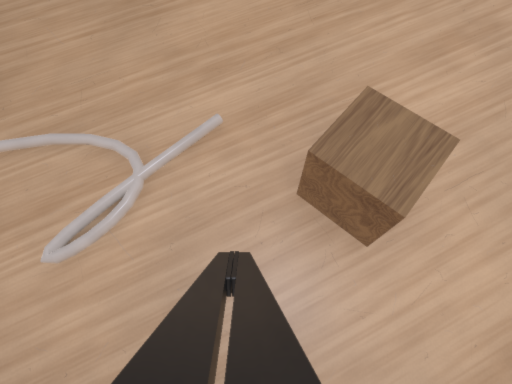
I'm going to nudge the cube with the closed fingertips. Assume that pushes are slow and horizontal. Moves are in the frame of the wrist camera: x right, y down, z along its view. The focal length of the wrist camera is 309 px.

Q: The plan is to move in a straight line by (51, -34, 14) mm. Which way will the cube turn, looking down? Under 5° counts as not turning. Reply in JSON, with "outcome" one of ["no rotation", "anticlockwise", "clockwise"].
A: {"outcome": "no rotation"}

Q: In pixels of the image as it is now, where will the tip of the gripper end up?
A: (350, 177)

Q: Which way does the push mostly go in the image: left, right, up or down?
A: right
